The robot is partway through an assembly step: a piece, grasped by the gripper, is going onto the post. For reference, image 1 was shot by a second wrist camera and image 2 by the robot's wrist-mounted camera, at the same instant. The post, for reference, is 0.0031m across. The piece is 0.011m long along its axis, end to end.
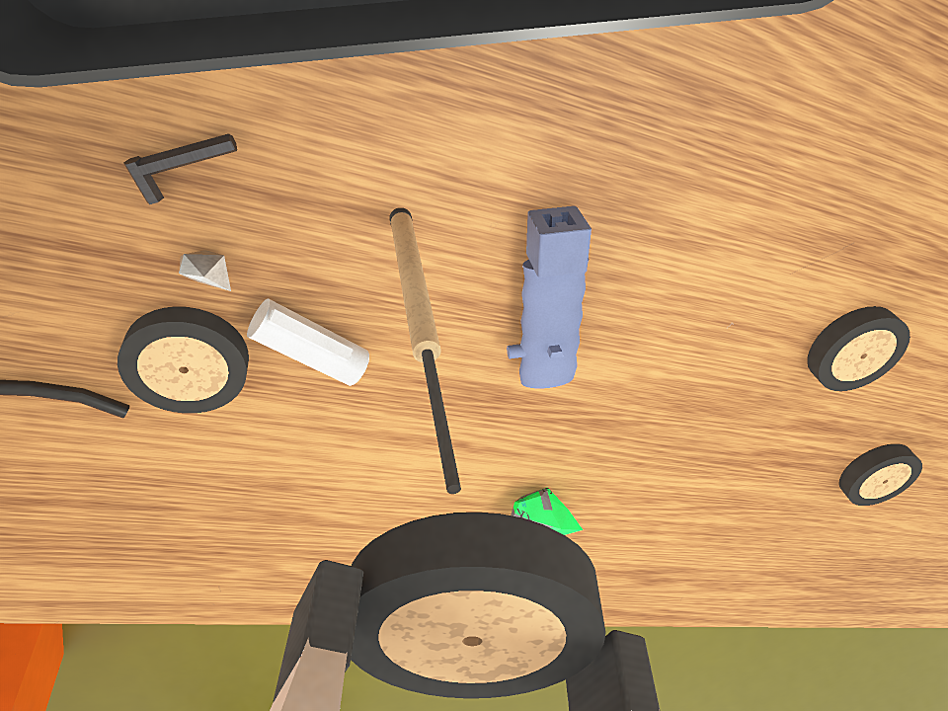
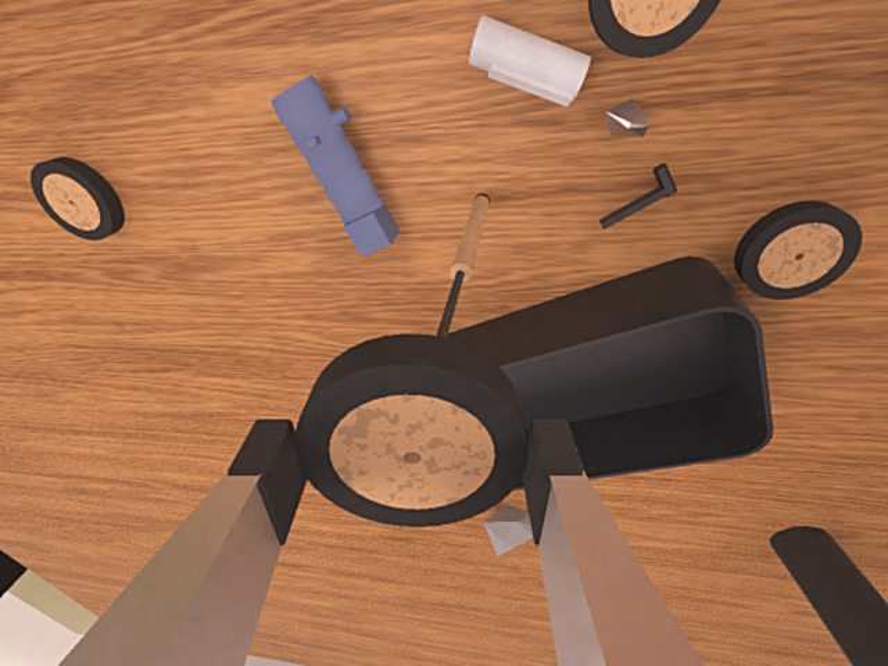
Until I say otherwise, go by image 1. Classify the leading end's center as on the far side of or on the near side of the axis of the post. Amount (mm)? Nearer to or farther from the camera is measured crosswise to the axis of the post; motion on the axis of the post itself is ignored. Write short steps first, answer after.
Image 1: leading end at [472, 585], post at [453, 489]
Image 2: leading end at [416, 420], post at [435, 356]
Let g be the gap along the axis, d the offset away from image 1's camera, and s the offset to the right in image 1
s ≈ -0.1 mm
In image 1 it looks 17.9 mm out along the axis: 0.78 g + 0.62 d = 17.9
In image 2 it looks 14.7 mm out along the axis: 0.65 g - 0.54 d + 0.53 s = 14.7
Solving: g = 22.8 mm, d = 0.2 mm
So: Far side, 0.2 mm

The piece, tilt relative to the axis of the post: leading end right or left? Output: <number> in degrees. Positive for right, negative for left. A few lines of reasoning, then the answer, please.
Leading end at [472, 585]
10 mm back along its center line: [472, 637]
If it were straight, that would be at [482, 637]
The difference has a component of 10.2 px left
At about 5.76 px/mm, that's 10.2 / 5.76 = 1.8 mm
Its back end leans asin(1.8 / 10) = 10° that way, so its leading end points right
So: 10
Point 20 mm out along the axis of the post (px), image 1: [470, 572]
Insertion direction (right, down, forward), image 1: [-0.18, -0.62, 0.76]
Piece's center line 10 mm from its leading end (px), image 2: [412, 455]
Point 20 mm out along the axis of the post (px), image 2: [418, 411]
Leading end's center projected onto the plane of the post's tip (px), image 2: [435, 356]
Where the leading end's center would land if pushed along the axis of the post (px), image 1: [453, 489]
